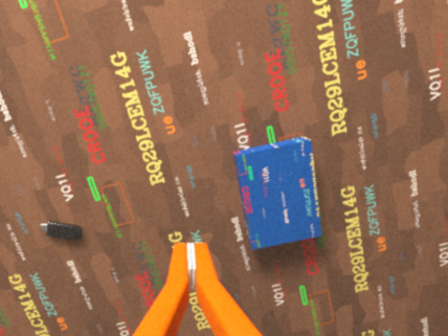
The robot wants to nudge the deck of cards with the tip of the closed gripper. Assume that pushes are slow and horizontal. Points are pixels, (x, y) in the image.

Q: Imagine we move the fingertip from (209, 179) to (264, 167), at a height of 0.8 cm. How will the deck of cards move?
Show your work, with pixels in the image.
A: In the image, it goes mostly right.
The center of mass is at (277, 194).
The push's line passes above the center of mass.
Pushing right, above the center of mass, turns it clockwise.
Answer: It slides, and turns clockwise by about 25° (seen from above).
